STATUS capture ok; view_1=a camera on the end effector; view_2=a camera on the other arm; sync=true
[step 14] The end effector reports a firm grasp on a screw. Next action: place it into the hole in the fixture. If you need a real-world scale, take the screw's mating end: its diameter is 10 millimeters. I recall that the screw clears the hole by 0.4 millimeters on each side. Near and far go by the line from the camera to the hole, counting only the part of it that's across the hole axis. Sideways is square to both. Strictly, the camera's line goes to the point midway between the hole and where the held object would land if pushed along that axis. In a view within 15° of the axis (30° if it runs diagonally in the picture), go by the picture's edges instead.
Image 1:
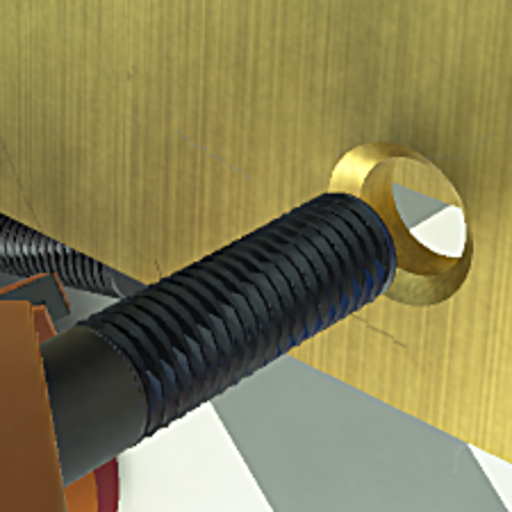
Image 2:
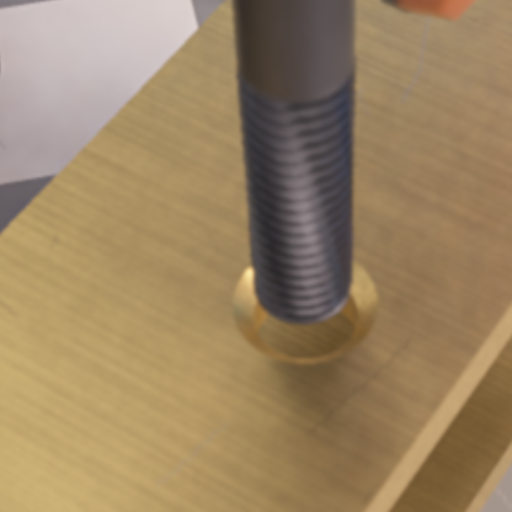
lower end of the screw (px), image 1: [351, 244]
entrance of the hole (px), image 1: [397, 224]
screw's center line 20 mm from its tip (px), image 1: [196, 332]
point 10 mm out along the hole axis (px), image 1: [326, 264]
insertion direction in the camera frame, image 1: [0.73, -0.24, 0.64]
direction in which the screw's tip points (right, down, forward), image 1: [0.73, -0.25, 0.64]
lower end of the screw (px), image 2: [302, 287]
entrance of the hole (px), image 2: [305, 303]
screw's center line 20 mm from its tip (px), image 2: [298, 150]
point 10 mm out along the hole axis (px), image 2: [302, 242]
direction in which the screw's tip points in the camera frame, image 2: [0.02, 0.55, 0.83]
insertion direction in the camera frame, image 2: [0.03, 0.55, 0.83]
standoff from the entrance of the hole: 5 mm
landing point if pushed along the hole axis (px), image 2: [303, 315]
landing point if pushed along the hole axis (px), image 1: [384, 226]

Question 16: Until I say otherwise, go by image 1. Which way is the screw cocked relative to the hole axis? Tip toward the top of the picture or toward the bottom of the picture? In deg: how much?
0°

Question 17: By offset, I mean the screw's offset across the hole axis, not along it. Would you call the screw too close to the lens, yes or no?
No
